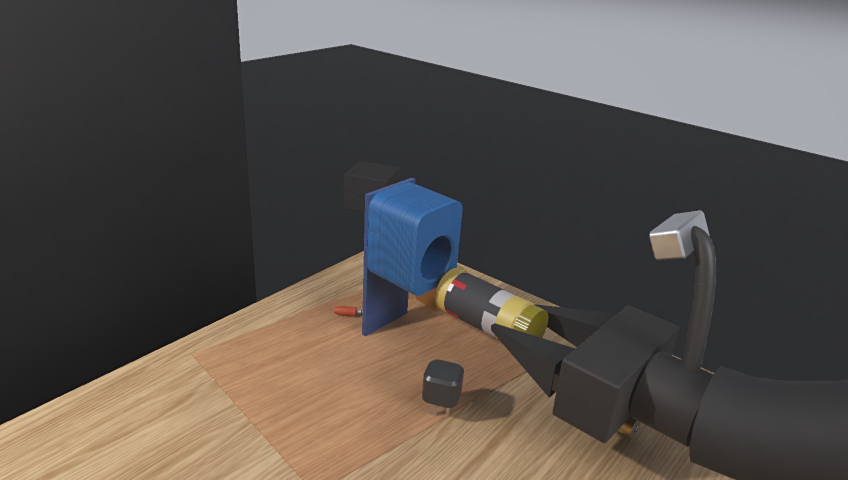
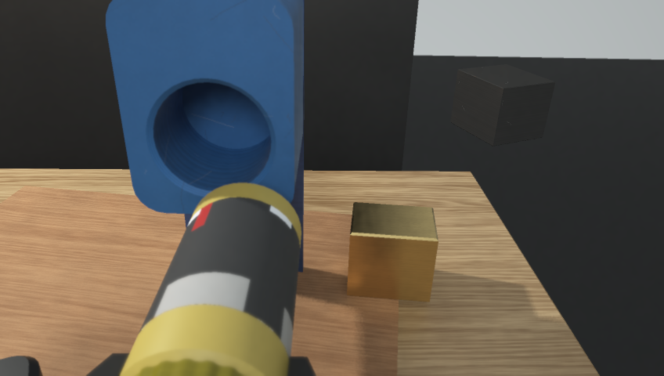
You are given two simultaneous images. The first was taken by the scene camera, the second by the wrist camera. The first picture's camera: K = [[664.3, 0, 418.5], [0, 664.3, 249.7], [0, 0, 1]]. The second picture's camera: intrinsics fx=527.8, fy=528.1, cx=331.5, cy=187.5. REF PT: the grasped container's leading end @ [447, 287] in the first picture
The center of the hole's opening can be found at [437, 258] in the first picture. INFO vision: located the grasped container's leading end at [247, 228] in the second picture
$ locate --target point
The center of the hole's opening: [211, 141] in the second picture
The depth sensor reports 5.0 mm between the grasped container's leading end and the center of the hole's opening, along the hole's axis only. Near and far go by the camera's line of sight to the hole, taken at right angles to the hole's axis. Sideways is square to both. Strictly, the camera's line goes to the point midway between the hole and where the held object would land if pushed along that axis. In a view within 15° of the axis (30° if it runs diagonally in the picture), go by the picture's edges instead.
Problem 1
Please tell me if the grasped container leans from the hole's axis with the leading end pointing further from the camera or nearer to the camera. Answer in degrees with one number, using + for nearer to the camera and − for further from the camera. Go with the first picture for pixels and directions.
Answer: 0
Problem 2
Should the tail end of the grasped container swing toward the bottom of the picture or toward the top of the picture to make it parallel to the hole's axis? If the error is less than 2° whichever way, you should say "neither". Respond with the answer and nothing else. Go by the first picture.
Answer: neither
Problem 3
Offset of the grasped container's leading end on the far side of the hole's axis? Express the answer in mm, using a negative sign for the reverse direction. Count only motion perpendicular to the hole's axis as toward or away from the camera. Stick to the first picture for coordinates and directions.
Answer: 30
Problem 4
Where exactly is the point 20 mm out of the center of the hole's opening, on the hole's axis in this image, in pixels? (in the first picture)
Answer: [454, 266]
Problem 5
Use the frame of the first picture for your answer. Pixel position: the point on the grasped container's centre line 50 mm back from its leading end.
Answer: [490, 308]
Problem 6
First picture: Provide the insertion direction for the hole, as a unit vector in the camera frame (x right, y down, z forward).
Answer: [-0.74, -0.35, 0.57]
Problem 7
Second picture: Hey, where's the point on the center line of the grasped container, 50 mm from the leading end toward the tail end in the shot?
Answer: [224, 316]
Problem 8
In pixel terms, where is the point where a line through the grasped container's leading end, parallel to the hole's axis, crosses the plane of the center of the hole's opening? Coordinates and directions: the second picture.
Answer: [249, 222]
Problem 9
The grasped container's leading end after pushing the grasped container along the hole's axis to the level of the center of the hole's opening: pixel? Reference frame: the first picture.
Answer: [443, 285]
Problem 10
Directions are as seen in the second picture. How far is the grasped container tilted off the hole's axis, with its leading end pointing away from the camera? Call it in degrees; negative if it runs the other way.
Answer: 0
